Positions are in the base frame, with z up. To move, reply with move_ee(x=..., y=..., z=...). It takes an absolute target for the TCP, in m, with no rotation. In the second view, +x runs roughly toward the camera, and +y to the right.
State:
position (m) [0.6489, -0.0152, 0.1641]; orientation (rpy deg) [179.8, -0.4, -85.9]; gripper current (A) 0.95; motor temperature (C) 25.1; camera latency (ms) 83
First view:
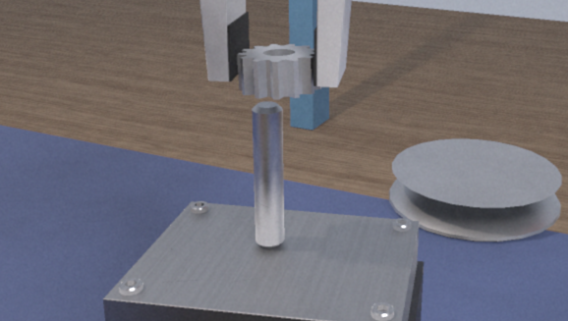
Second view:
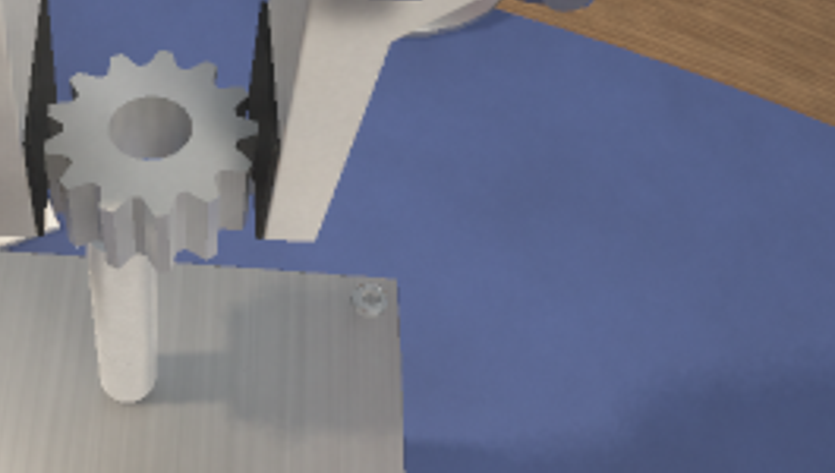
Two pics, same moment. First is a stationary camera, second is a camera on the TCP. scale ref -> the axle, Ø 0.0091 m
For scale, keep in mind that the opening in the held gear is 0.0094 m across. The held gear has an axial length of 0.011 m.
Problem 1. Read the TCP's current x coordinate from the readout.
0.6489 m

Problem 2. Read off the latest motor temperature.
25.1 C

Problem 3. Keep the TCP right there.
move_ee(x=0.6489, y=-0.0152, z=0.1641)
